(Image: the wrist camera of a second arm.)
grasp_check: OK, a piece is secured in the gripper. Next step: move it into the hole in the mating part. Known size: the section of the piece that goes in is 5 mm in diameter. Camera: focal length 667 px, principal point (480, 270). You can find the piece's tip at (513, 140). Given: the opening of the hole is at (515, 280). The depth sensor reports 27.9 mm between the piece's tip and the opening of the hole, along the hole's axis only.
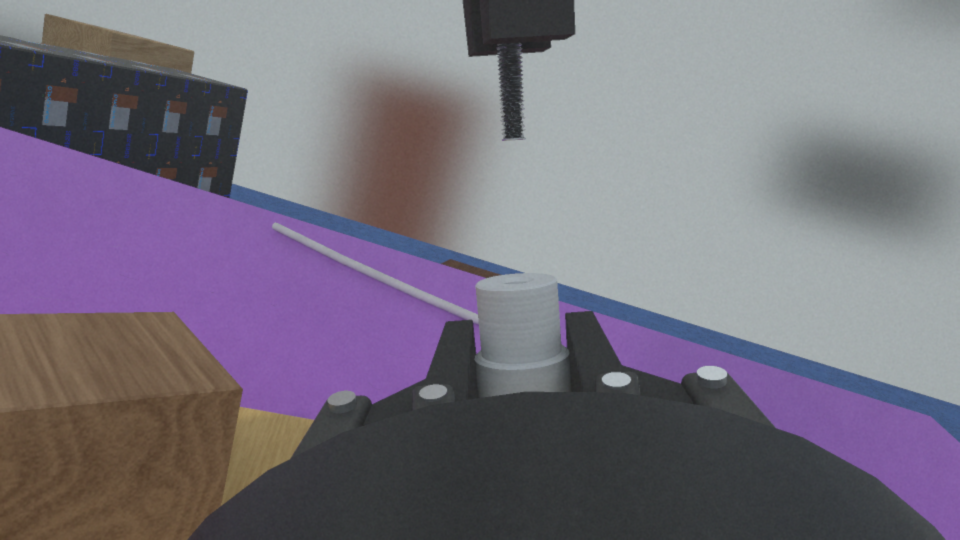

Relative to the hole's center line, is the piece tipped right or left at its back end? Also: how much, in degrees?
1.6° right
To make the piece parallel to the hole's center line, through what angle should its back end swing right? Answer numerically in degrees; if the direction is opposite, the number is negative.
-1.6
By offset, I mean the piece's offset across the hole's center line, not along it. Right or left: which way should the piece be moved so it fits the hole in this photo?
left
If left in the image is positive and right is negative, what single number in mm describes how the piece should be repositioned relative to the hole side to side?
+1.7 mm
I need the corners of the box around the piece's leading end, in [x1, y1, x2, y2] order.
[501, 139, 526, 140]
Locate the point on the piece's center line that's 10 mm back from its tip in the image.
(511, 87)
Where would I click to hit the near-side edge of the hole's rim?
(516, 283)
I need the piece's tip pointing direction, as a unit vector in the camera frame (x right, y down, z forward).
[0.06, 0.98, 0.18]
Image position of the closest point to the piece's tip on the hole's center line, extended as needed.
(505, 141)
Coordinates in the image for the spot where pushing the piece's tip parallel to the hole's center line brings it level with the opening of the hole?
(524, 280)
